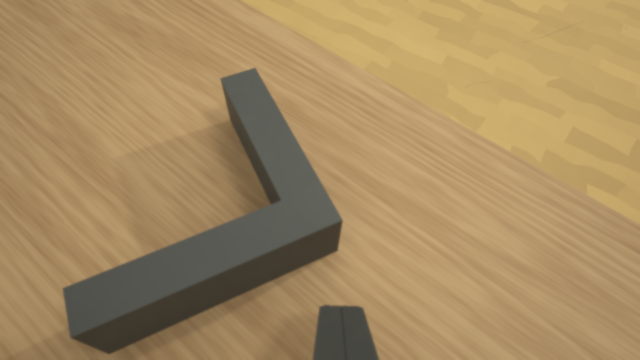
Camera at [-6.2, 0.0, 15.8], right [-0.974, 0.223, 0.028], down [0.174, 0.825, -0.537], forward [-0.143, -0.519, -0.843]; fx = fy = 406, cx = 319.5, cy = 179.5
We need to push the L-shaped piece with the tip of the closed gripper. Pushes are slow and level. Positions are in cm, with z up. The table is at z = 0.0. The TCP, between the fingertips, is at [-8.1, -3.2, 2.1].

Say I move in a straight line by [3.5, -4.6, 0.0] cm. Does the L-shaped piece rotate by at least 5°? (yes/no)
yes
